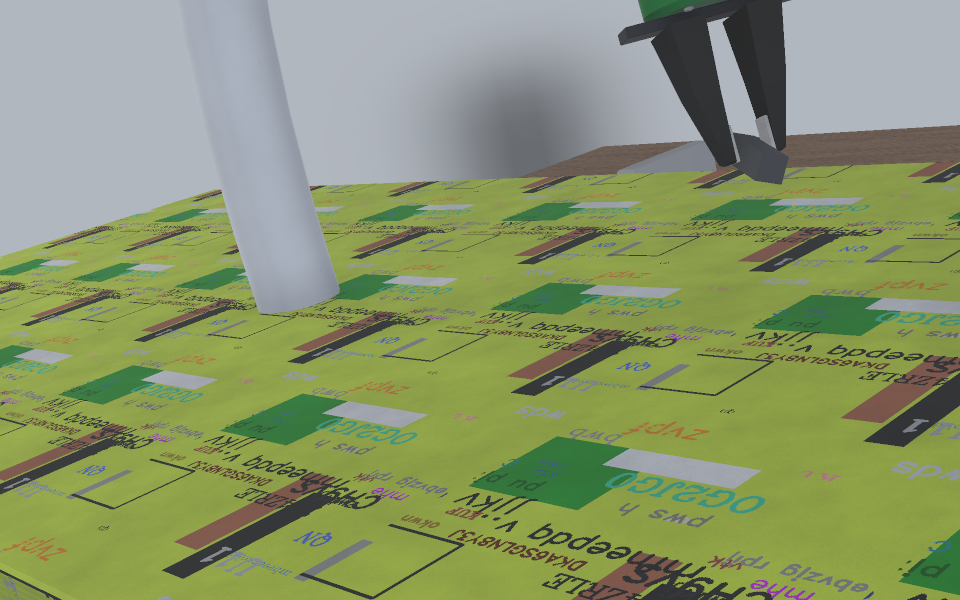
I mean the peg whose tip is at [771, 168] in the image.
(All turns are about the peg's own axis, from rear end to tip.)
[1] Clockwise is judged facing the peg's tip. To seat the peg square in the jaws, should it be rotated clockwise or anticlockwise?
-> Anticlockwise

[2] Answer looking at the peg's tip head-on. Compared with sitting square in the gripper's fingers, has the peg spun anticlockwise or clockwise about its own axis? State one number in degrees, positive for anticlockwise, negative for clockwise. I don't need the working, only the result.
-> -24
